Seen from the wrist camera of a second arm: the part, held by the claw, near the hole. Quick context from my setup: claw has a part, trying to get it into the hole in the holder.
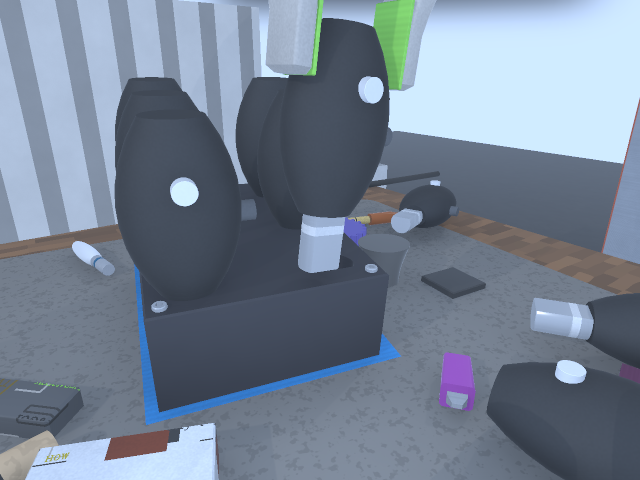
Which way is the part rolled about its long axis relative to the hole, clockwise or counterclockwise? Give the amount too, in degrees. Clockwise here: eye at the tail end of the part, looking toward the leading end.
Counterclockwise, 12.5 degrees
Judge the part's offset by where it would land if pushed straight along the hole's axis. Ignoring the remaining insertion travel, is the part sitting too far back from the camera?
No.
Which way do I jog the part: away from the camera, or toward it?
away
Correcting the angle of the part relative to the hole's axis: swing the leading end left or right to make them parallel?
Right
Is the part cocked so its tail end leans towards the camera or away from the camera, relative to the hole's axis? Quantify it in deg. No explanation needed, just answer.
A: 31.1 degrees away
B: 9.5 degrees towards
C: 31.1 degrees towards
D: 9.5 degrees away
D
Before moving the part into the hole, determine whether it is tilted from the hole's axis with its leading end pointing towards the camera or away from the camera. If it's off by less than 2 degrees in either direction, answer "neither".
Towards
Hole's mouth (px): [334, 263]
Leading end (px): [318, 267]
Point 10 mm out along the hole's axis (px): [336, 242]
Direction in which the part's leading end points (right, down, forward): [-0.11, 0.95, 0.29]
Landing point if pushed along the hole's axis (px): [317, 281]
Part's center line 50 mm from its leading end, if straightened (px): [323, 137]
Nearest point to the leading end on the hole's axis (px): [335, 250]
